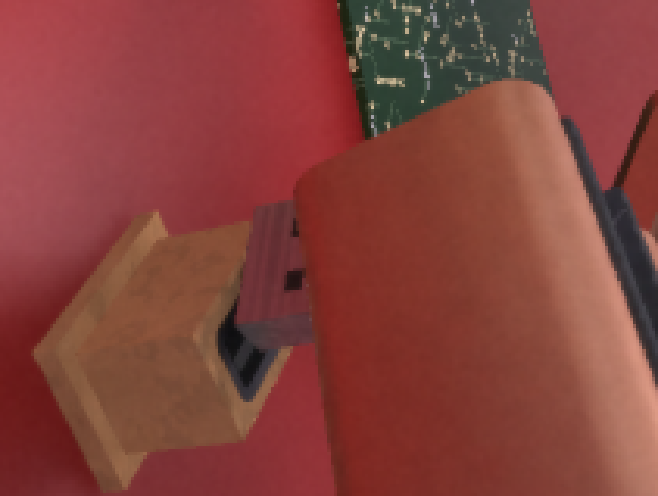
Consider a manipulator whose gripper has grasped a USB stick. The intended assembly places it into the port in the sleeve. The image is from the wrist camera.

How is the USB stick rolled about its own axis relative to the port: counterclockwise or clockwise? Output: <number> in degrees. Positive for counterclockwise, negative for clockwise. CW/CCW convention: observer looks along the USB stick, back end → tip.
+25
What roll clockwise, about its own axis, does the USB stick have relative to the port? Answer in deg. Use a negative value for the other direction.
-25
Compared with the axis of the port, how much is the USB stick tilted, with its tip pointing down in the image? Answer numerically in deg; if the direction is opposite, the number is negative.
0
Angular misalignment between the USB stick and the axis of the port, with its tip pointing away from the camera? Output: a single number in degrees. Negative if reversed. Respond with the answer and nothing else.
0
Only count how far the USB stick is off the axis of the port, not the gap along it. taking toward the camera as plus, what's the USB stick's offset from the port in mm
+1.1 mm
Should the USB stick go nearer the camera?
No
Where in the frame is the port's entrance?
(259, 322)
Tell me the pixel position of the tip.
(256, 277)
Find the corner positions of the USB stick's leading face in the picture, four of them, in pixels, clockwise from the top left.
(252, 205), (277, 232), (259, 353), (232, 325)
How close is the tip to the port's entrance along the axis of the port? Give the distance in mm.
1.1 mm
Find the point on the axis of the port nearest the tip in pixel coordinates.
(270, 320)
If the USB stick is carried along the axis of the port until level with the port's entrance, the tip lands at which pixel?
(245, 279)
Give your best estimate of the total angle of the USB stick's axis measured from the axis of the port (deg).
0°
